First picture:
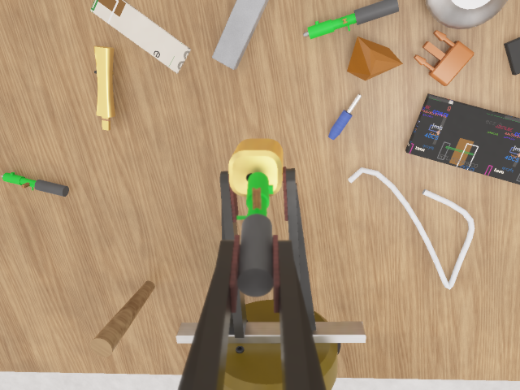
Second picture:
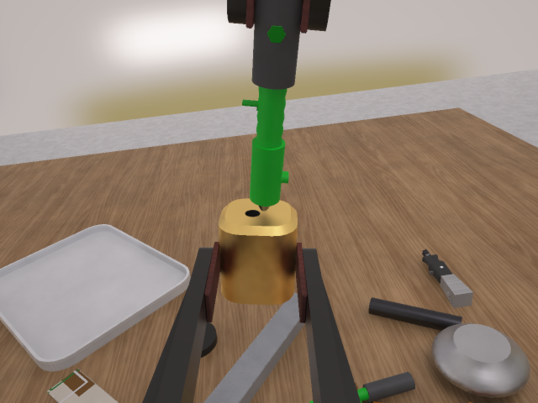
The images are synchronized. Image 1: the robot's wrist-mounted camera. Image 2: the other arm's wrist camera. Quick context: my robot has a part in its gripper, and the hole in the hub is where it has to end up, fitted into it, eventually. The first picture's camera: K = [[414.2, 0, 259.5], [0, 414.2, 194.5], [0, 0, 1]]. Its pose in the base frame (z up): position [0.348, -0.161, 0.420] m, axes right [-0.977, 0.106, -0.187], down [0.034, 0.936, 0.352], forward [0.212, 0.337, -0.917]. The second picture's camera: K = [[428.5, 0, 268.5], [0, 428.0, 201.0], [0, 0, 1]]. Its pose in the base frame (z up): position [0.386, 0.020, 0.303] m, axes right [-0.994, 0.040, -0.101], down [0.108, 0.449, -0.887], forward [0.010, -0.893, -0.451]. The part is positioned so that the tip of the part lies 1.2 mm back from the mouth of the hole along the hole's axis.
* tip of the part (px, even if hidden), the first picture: (258, 177)
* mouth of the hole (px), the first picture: (251, 178)
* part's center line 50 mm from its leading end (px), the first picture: (256, 237)
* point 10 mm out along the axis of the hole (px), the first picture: (249, 184)
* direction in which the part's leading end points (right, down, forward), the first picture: [0.01, -0.48, 0.88]
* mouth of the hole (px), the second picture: (252, 213)
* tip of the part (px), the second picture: (263, 209)
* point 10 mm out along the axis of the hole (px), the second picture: (252, 185)
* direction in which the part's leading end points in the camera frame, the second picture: [-0.07, 0.81, 0.58]
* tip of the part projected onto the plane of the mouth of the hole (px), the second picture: (263, 212)
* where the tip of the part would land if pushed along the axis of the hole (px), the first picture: (258, 176)
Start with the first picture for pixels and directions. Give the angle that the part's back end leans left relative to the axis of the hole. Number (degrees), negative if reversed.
-5.9
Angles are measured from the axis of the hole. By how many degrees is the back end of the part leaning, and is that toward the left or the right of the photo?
5.9°, toward the right.
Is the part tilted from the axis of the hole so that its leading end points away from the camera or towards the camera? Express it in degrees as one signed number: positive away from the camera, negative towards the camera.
-7.8
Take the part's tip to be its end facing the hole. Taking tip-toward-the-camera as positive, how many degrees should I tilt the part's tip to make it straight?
-7.8 degrees
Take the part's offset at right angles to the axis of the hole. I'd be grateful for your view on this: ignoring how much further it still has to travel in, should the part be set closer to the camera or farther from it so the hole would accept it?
farther
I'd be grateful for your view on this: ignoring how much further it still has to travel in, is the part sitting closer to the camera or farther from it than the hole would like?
closer
